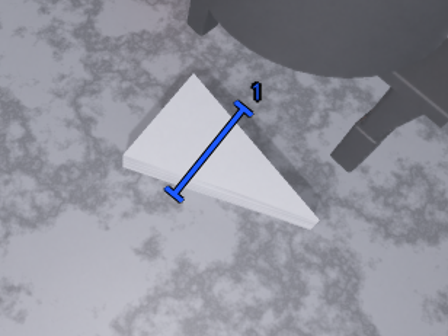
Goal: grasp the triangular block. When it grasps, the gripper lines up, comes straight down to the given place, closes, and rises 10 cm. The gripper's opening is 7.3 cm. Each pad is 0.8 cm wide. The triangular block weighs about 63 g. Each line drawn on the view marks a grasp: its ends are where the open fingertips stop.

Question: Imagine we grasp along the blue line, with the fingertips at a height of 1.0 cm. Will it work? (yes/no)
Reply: yes
